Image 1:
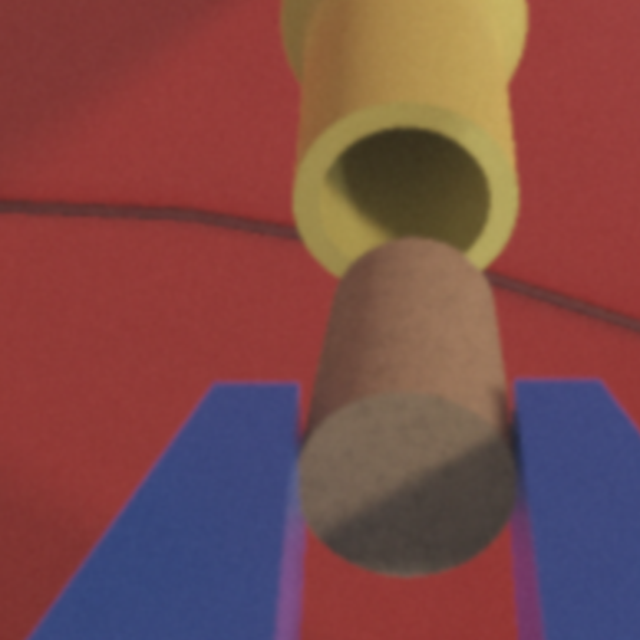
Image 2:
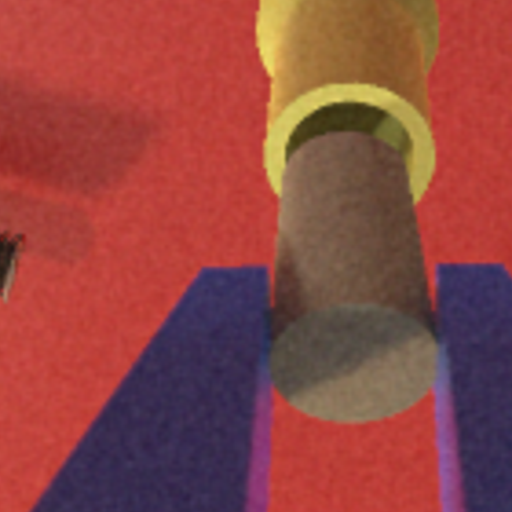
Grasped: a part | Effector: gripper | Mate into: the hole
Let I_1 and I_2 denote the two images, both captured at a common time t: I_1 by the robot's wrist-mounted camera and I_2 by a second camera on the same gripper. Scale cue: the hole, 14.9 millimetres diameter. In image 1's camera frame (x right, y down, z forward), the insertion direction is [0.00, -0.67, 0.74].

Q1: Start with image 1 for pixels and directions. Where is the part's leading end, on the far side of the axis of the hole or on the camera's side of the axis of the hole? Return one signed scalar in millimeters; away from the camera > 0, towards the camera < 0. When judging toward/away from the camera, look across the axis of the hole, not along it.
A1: +4
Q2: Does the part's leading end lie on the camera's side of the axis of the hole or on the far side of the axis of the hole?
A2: far side
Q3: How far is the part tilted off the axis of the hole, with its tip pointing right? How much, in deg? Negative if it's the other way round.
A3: +1
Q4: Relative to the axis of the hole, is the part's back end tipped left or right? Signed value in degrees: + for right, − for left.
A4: -1
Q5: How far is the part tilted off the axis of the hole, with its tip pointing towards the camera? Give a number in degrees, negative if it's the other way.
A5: -7
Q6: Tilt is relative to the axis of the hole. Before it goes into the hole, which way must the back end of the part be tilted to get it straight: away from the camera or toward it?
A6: The back end must be tilted 7° away from the camera.
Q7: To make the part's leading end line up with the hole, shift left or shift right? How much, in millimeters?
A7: 0 mm
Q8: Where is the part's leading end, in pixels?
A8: [412, 312]
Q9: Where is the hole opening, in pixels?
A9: [405, 203]
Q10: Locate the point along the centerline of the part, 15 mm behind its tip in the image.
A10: [409, 403]
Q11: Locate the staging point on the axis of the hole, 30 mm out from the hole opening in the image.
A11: [407, 416]
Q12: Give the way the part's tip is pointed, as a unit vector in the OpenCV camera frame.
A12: [0.03, -0.57, 0.82]
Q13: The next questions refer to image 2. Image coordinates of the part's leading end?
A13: [345, 182]
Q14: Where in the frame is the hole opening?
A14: [349, 158]
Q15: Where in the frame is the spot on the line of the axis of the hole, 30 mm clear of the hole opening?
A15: [351, 315]
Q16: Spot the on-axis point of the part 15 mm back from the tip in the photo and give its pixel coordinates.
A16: [350, 278]
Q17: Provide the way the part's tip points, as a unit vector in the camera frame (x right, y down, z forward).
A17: [-0.03, -0.73, 0.69]
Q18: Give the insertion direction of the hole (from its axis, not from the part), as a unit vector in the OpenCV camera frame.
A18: [0.00, -0.63, 0.77]
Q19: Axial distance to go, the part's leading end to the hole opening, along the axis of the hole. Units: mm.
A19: 11 mm
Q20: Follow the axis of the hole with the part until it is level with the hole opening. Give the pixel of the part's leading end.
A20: [345, 131]
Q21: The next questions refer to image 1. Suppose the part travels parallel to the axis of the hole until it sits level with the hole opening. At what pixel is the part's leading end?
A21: [411, 238]
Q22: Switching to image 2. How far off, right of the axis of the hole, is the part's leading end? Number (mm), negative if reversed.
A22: -1
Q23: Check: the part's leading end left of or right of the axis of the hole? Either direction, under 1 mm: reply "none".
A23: none
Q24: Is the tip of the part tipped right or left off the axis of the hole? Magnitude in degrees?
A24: 1° left
